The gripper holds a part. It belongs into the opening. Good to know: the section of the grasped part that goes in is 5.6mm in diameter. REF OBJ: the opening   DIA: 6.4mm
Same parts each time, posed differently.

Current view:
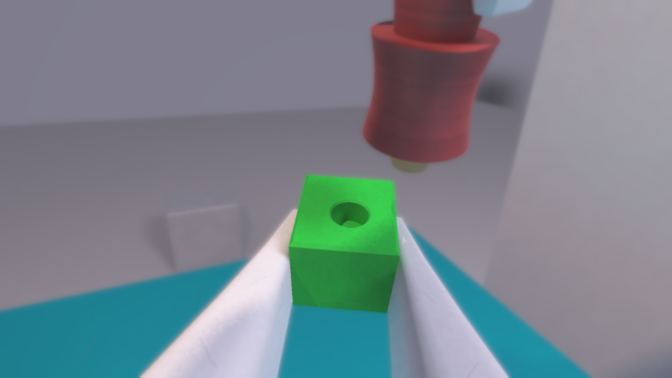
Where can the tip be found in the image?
(409, 162)
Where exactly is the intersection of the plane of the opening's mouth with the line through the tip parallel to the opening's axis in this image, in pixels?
(398, 218)
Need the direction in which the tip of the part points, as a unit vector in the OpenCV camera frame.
[-0.03, 0.79, 0.61]

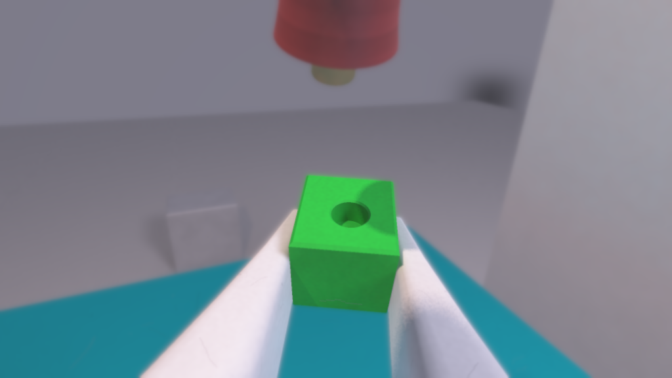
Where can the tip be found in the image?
(332, 74)
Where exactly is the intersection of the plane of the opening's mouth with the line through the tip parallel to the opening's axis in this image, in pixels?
(329, 212)
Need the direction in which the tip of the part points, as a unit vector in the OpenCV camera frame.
[-0.09, 0.66, 0.74]

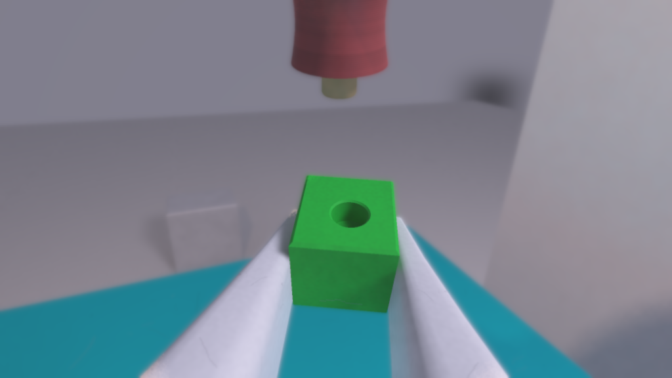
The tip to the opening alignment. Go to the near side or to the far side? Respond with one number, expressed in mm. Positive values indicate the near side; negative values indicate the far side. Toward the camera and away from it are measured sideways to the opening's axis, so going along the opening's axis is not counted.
8.8
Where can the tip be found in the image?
(339, 92)
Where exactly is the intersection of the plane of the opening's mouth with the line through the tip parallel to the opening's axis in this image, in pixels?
(335, 180)
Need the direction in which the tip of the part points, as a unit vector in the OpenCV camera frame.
[-0.01, 0.80, 0.60]

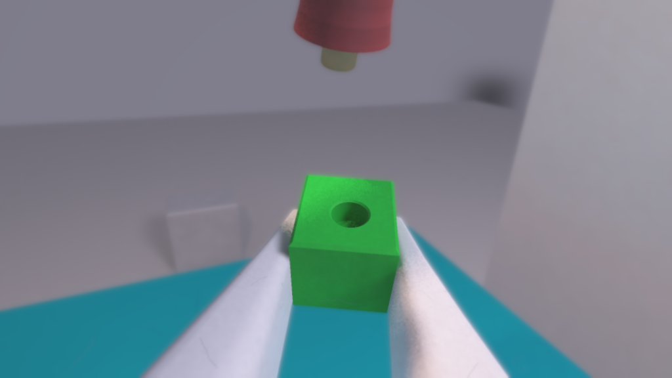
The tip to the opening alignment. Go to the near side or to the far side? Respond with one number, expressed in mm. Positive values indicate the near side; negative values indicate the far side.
11.4
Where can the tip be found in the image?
(337, 64)
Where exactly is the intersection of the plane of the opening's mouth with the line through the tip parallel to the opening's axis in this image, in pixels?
(333, 172)
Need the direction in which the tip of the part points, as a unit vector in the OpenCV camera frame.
[-0.14, 0.73, 0.67]

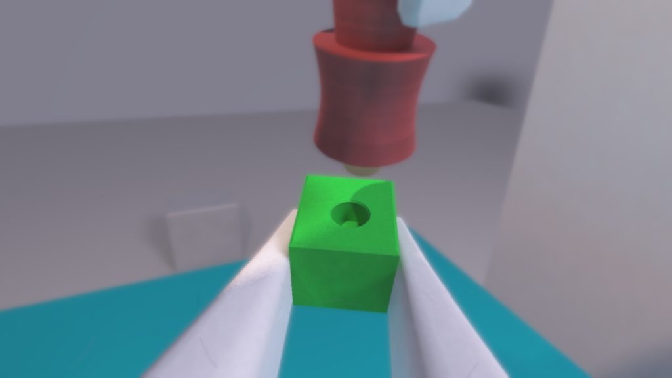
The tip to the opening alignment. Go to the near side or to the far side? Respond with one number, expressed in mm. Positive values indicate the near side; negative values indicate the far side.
-0.2
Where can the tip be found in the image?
(361, 166)
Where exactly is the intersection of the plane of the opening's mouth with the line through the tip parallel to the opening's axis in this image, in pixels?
(357, 214)
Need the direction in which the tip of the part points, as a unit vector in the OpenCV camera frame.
[-0.03, 0.78, 0.62]

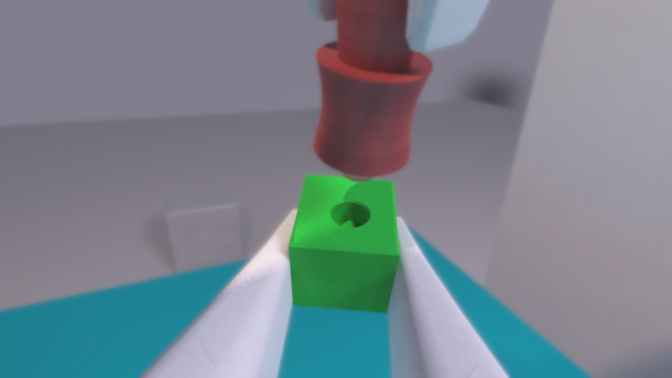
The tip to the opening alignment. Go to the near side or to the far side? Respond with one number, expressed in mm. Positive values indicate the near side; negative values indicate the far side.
1.5
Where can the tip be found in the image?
(358, 171)
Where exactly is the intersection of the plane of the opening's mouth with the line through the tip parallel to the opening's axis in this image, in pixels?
(354, 207)
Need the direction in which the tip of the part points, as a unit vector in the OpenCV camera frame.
[-0.07, 0.76, 0.65]

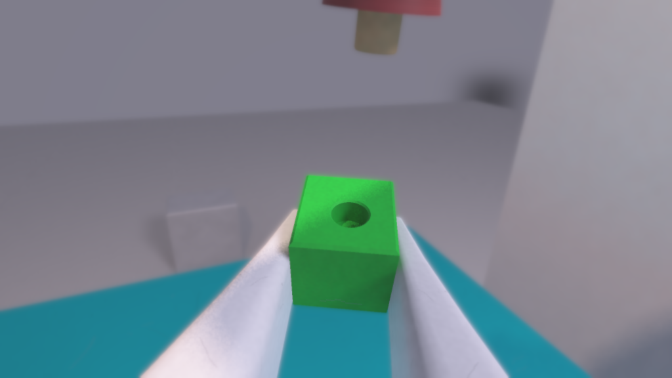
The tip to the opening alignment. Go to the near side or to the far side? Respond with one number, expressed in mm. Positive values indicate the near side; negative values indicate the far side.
3.0
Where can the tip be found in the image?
(375, 51)
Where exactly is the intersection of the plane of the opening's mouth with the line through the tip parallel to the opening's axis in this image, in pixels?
(359, 202)
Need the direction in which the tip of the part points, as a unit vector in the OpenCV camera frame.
[-0.08, 0.86, 0.50]
